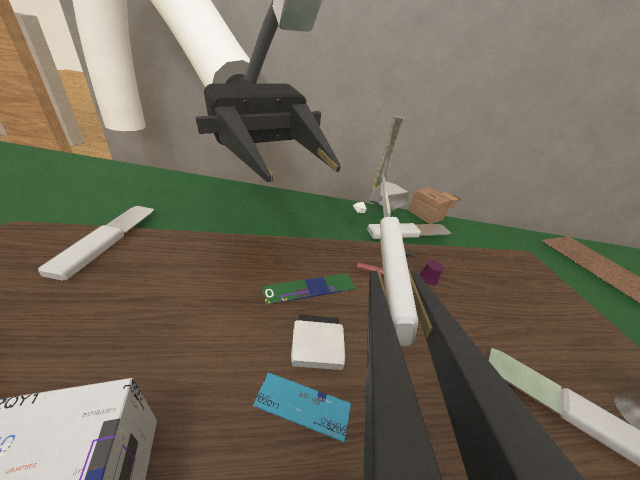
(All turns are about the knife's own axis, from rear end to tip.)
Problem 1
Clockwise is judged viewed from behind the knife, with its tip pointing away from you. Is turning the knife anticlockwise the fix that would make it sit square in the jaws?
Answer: No
